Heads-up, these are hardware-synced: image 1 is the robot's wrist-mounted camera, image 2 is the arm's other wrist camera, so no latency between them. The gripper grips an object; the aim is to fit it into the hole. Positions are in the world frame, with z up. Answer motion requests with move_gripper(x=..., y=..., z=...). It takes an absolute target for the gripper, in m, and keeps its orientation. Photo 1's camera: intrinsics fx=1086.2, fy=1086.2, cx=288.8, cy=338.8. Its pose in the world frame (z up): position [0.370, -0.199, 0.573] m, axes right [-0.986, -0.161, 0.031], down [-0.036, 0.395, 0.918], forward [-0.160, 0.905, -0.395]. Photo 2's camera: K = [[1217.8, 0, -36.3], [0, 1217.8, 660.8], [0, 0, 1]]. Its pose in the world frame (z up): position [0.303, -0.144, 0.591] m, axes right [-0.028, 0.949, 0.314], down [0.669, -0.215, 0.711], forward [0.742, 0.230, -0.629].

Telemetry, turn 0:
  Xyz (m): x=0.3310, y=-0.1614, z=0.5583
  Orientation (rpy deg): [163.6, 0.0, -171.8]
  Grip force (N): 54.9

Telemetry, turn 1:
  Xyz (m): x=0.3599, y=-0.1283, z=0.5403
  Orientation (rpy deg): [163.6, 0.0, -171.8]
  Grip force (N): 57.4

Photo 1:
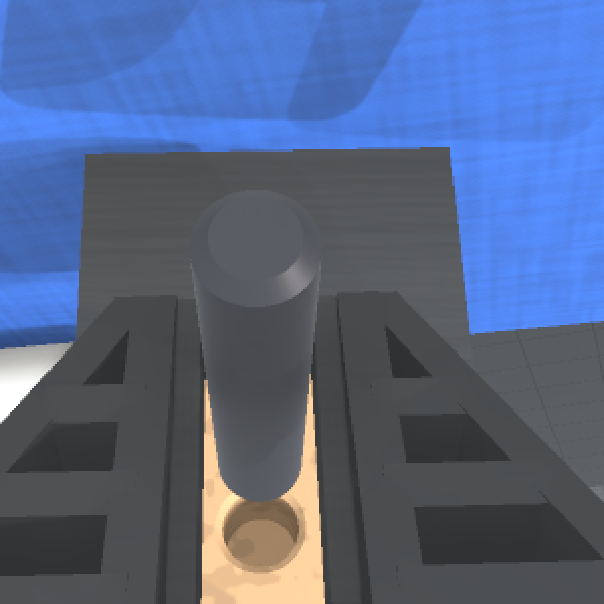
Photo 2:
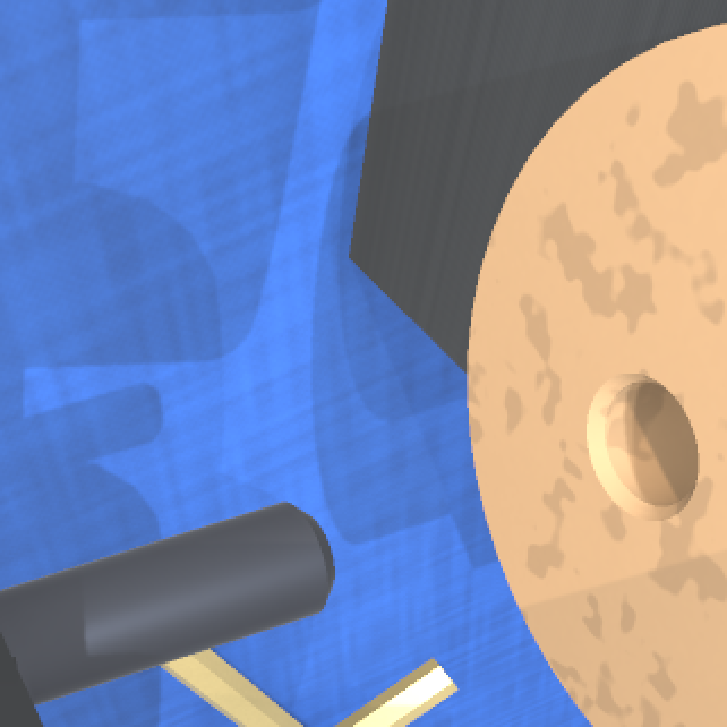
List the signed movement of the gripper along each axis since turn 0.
x=0.0289, y=0.0331, z=-0.0180
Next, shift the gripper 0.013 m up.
move_gripper(x=0.3599, y=-0.1283, z=0.5533)
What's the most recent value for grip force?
57.4 N
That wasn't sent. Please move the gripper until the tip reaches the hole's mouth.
move_gripper(x=0.3565, y=-0.1044, z=0.5403)
